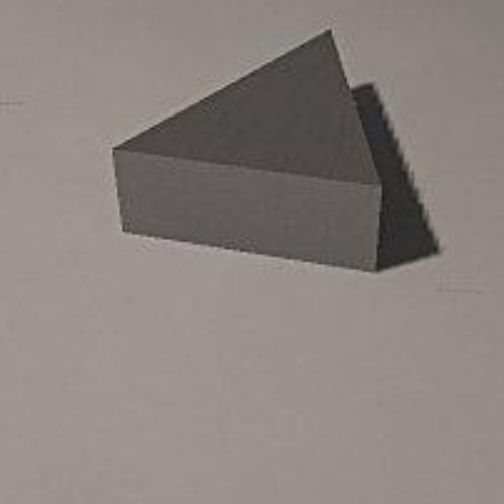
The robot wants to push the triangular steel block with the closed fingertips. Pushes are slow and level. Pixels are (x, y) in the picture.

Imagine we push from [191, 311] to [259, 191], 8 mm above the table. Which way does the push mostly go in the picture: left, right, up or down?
up

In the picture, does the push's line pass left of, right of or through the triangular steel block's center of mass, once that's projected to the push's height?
Through it

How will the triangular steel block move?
It slides along with almost no turn.
